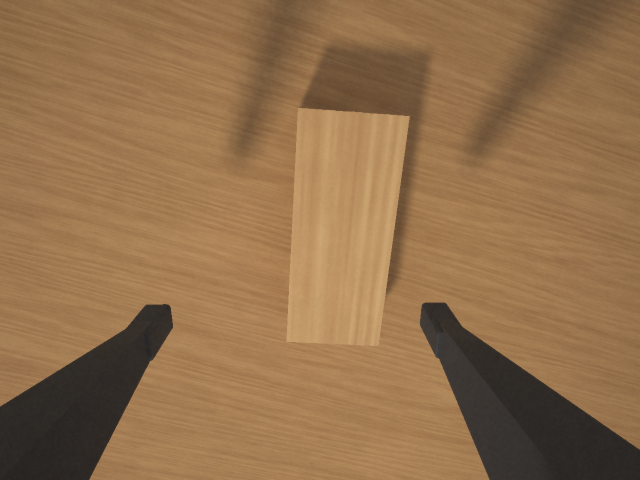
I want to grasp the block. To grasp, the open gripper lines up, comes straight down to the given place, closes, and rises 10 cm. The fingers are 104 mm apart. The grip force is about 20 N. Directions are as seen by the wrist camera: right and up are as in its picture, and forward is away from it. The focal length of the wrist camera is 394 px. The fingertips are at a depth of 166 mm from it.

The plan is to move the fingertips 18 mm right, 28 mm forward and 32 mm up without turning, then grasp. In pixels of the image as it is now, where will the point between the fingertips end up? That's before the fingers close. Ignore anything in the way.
(337, 239)

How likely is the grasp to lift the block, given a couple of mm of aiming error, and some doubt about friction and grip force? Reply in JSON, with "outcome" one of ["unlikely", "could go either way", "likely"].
{"outcome": "likely"}

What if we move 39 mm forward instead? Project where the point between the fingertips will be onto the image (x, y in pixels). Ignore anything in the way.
(301, 301)
